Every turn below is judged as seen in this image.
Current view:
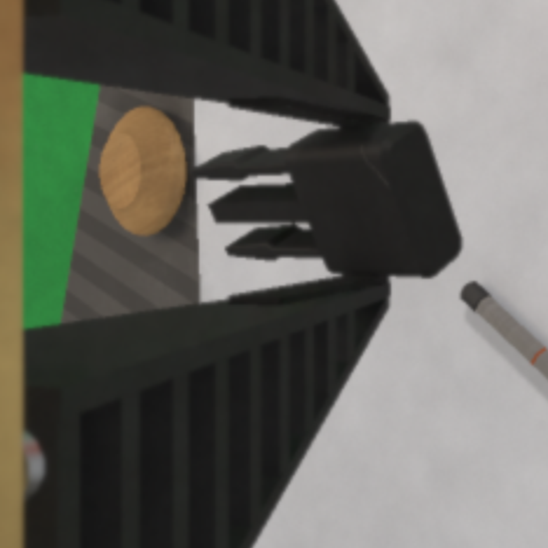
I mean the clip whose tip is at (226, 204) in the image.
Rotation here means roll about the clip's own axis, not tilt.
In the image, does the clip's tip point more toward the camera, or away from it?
Away
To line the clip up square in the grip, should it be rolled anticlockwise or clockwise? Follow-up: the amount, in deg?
Clockwise, 26 deg
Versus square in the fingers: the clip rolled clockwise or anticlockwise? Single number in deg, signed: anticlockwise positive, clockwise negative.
+26
